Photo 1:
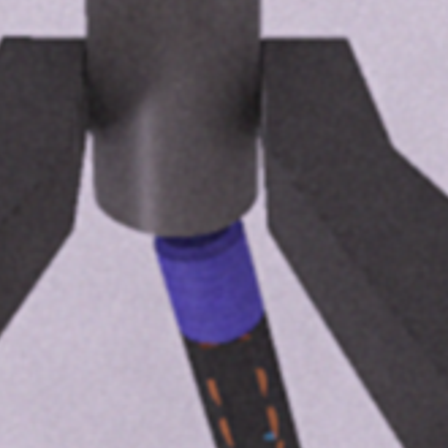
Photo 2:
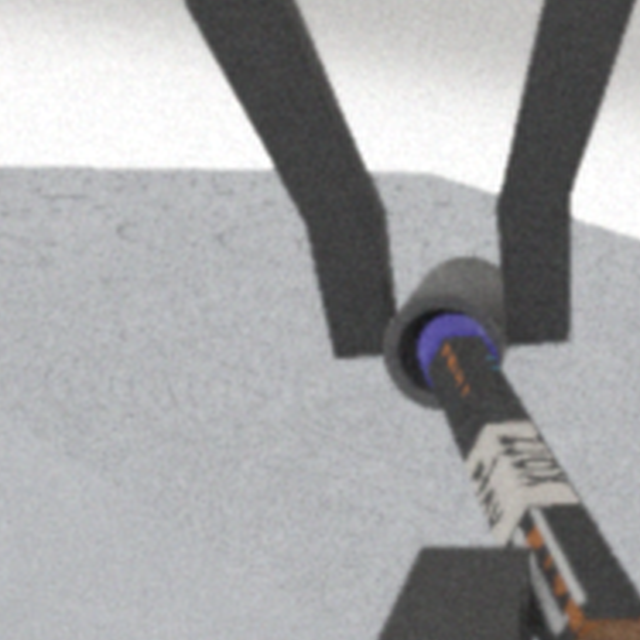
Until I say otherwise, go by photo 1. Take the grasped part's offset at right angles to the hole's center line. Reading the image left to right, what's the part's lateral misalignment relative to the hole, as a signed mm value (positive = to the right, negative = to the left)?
+2.0 mm

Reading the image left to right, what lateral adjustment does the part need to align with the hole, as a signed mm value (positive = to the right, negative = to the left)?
-2.0 mm

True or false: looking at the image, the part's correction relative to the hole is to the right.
False

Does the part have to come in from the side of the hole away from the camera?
No

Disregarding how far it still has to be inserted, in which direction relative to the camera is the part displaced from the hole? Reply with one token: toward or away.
toward

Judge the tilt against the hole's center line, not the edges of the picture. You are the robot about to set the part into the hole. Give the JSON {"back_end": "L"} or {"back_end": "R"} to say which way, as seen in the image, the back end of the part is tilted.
{"back_end": "R"}

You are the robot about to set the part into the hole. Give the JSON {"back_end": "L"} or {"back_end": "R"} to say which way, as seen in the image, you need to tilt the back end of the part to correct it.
{"back_end": "L"}
